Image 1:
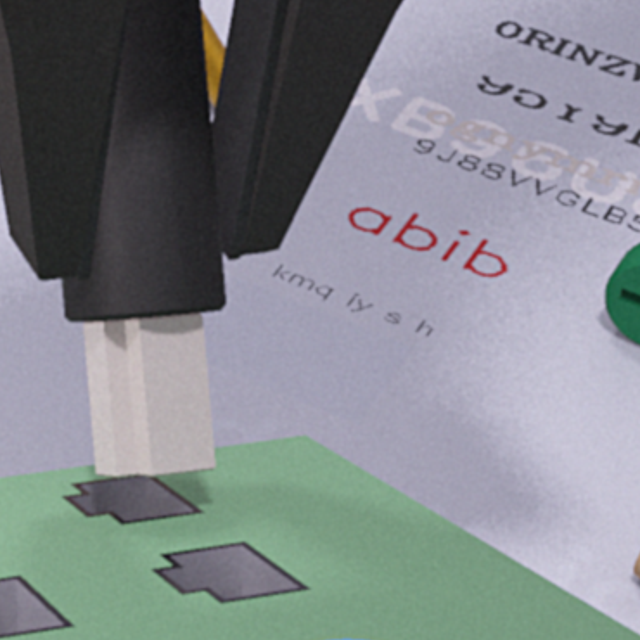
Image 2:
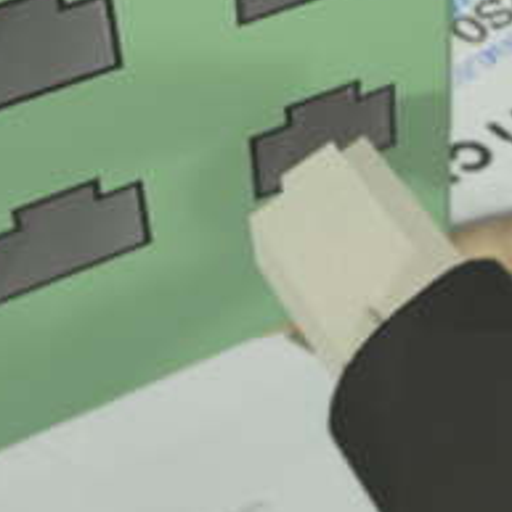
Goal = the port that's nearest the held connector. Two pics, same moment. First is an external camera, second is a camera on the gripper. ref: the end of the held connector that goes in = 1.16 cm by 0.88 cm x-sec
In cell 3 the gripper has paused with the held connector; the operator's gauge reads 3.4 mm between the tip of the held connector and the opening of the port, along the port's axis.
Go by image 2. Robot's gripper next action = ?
Tilt the held connector's back end 13° left and 4° to the near side, pivoting on its tip. Roll it 2° clockwise, as seen from its back end. Move the held connector 3.0 mm right and 0.7 mm to the near side. Then slide it straight in.
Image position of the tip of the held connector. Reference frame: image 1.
[158, 471]
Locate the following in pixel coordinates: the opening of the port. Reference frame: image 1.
[136, 498]
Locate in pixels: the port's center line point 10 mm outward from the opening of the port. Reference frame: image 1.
[133, 400]
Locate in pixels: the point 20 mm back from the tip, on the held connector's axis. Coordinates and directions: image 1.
[141, 265]
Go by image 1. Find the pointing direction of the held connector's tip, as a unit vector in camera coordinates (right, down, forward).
[0.09, 1.00, 0.01]
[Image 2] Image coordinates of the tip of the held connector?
[309, 195]
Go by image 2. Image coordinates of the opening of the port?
[325, 141]
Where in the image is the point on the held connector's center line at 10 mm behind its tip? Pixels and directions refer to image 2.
[377, 290]
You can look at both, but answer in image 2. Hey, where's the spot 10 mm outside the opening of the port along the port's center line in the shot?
[367, 241]
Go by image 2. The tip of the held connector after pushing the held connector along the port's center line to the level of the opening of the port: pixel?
[296, 162]
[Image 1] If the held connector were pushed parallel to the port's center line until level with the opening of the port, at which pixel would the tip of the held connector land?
[159, 504]
